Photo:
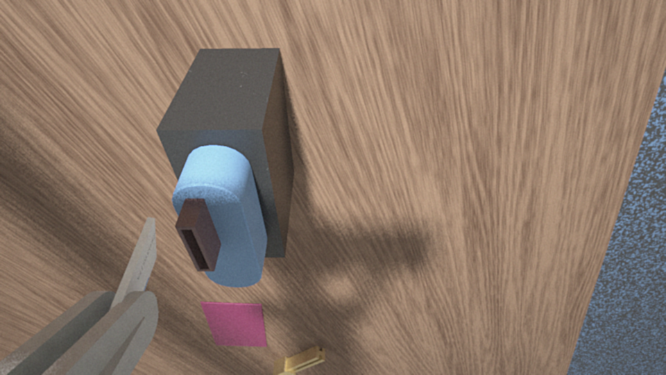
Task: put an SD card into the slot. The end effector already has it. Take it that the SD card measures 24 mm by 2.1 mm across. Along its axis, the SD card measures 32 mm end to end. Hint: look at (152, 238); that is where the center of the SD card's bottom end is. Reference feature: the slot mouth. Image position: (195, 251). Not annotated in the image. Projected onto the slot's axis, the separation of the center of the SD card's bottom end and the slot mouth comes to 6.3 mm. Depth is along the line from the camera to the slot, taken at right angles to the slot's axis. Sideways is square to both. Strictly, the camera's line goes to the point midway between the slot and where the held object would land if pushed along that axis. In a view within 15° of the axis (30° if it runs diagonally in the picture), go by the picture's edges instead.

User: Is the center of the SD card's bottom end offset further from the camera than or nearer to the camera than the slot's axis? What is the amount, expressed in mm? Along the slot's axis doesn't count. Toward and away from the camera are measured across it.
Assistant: 11.0 mm nearer
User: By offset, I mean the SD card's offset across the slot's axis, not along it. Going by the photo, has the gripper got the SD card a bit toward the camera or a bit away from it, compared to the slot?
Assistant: A bit toward the camera, 11.0 mm.
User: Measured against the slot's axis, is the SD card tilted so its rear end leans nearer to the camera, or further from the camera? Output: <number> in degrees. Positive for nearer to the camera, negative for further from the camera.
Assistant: -2
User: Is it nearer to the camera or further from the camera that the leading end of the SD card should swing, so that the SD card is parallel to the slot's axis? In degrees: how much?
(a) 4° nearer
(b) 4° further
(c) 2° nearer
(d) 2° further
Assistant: d
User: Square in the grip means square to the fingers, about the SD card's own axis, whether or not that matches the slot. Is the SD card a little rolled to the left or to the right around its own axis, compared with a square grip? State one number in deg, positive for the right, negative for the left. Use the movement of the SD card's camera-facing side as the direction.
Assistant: 18
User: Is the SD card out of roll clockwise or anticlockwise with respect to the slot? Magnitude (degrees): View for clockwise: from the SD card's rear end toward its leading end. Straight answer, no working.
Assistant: 19° clockwise
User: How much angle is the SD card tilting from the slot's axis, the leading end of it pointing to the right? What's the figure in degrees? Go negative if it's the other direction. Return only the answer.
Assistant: -1
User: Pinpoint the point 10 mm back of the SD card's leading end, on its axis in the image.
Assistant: (142, 264)
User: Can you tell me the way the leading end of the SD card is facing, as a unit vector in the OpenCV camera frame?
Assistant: [0.00, -0.75, 0.66]
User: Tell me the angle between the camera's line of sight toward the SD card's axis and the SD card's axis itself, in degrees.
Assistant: 59
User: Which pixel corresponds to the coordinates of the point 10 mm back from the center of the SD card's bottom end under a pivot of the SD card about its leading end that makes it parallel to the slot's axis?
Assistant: (142, 263)
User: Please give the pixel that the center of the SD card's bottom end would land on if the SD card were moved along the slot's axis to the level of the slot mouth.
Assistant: (158, 223)
